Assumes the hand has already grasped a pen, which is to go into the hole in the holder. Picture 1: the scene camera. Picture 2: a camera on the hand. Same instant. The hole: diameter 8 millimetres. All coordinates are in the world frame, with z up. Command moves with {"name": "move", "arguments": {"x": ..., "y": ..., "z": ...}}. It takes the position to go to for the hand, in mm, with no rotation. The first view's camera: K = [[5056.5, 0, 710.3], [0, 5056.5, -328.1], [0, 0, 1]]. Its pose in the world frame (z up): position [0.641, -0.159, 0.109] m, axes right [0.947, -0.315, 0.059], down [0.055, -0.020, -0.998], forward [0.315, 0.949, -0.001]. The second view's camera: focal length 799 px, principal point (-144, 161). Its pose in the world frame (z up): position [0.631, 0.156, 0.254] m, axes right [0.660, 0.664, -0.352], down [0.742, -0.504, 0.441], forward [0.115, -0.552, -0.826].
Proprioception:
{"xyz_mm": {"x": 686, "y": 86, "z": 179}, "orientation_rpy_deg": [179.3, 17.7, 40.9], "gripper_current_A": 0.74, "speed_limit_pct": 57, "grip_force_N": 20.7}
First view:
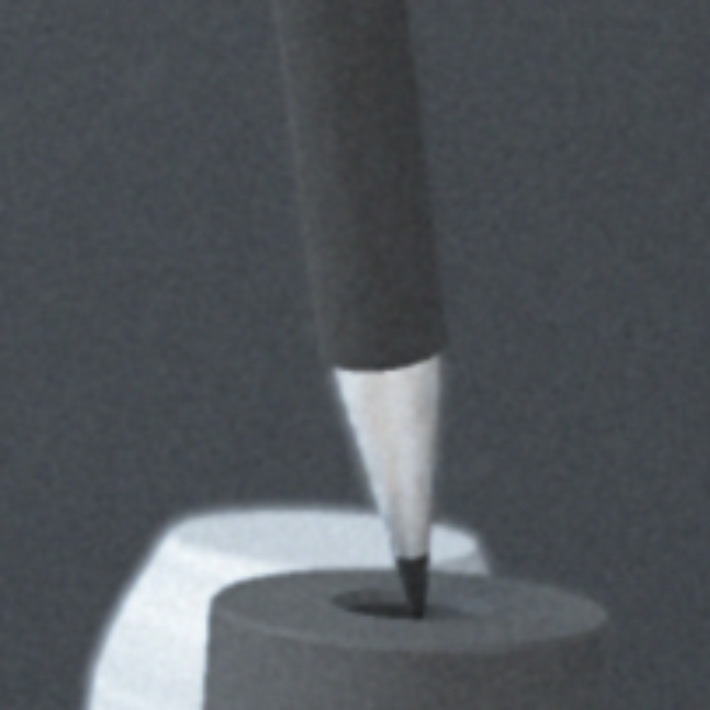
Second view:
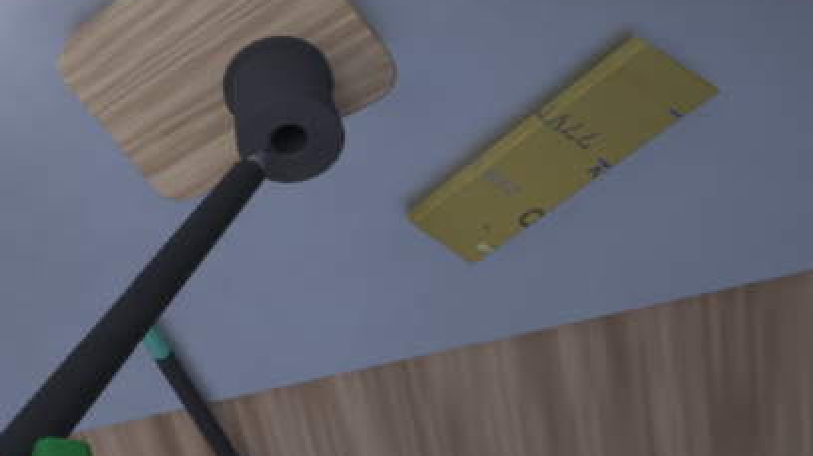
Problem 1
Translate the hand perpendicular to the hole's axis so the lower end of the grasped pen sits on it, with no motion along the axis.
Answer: {"name": "move", "arguments": {"x": 687, "y": 91, "z": 179}}
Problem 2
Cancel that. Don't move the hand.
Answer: {"name": "move", "arguments": {"x": 686, "y": 86, "z": 179}}
